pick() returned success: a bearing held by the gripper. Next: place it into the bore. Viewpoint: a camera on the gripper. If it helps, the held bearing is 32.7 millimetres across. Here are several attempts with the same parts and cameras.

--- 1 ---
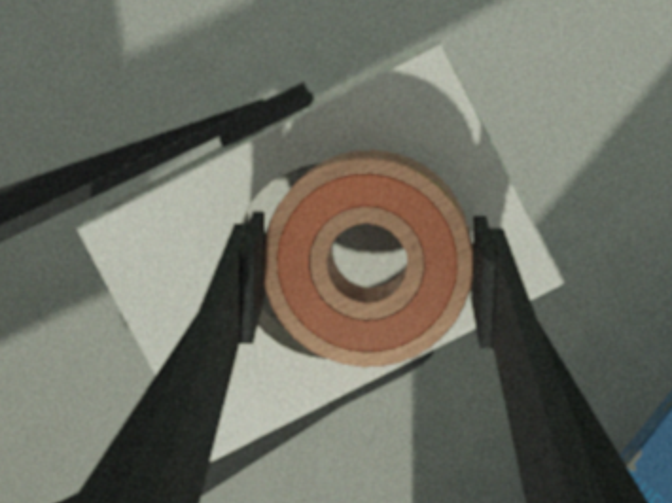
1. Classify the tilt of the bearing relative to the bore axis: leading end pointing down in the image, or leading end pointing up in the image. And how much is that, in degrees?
0 degrees
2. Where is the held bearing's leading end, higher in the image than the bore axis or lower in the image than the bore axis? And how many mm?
2.8 mm higher
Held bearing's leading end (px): (370, 249)
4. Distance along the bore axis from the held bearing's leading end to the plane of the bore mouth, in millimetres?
Can't tell exactly from nearly end-on: probably 0 to 8 mm. A look from the side would settle it.

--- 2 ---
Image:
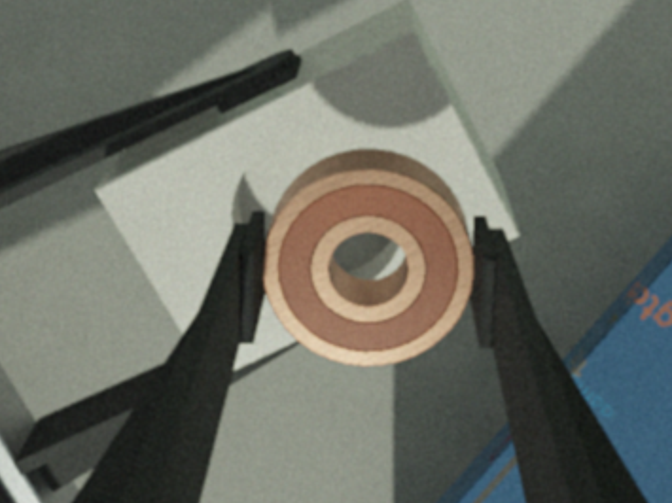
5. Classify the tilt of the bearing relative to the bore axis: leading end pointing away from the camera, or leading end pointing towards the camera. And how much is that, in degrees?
0 degrees
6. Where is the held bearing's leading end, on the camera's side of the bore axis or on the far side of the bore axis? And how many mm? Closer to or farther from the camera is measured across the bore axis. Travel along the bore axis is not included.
7.4 mm to the camera's side
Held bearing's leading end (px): (368, 244)
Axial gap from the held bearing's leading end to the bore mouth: 29.4 mm
